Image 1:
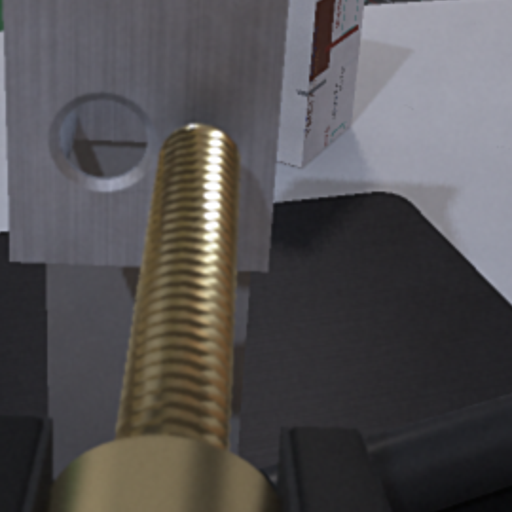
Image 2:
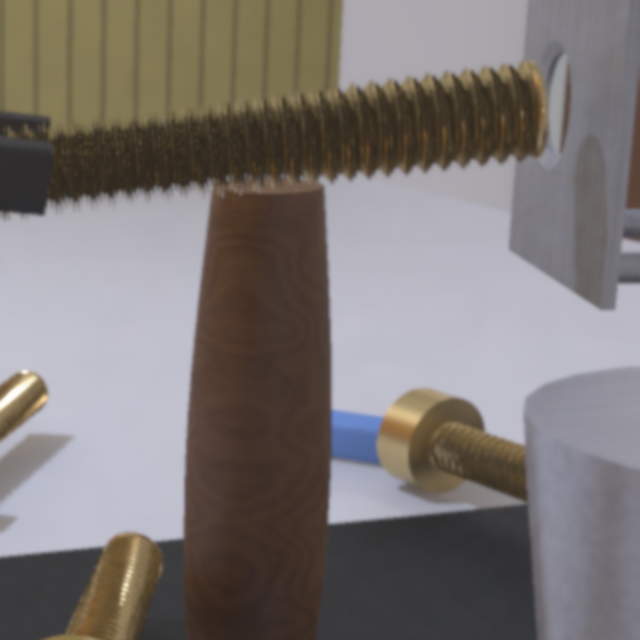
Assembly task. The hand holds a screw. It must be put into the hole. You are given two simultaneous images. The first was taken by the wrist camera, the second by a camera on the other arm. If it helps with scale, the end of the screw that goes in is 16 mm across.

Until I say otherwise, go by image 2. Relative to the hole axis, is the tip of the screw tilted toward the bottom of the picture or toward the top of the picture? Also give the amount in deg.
up, 6 degrees
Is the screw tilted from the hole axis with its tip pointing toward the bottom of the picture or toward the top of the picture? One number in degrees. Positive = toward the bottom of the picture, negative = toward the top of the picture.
-6
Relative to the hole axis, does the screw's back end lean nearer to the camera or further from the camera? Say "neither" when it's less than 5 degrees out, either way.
neither
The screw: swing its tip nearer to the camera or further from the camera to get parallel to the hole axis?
further
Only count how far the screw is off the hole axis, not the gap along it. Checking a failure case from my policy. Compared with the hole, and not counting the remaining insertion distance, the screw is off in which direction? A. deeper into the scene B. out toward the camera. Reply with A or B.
B
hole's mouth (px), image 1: [102, 142]
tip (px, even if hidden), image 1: [199, 157]
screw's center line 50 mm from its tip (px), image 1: [183, 329]
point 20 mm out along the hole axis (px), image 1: [93, 189]
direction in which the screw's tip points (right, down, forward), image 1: [0.04, -0.51, 0.86]
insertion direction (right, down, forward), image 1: [0.00, -0.41, 0.91]
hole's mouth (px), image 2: [551, 105]
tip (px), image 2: [537, 109]
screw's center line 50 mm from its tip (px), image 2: [215, 149]
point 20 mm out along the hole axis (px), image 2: [428, 107]
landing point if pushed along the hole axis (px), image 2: [586, 109]
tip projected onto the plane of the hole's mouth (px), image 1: [199, 141]
